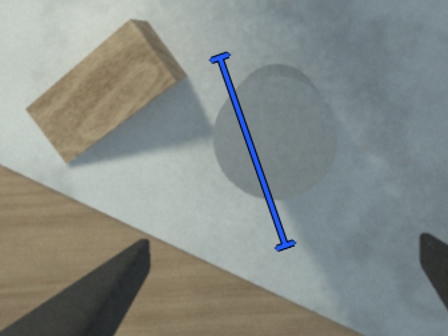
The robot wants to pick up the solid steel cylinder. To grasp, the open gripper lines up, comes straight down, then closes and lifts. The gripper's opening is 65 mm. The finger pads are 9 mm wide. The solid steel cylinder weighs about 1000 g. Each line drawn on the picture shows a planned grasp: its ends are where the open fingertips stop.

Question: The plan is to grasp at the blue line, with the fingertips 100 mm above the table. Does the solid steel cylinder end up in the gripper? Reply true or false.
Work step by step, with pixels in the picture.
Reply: Open fingertips: (219, 57) and (285, 245)
Way in: clear.
Between the pads: nothing. They close 3 mm short of it.
Answer: false
